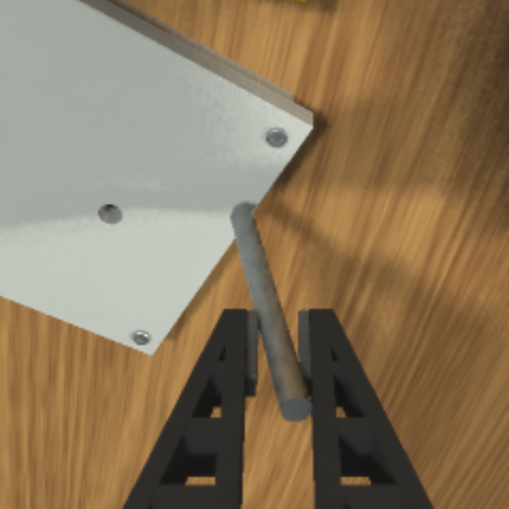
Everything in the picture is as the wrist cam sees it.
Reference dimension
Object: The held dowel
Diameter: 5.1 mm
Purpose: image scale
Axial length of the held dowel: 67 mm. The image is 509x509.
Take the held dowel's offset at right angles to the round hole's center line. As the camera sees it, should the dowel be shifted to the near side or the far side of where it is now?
the far side

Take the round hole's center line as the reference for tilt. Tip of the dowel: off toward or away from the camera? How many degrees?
Away, 9.7°

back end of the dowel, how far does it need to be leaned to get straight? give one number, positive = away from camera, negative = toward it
+9.7°

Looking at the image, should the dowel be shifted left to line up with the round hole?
Yes

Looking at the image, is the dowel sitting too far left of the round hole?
No

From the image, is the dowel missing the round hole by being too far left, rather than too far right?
No

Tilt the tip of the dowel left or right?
Right
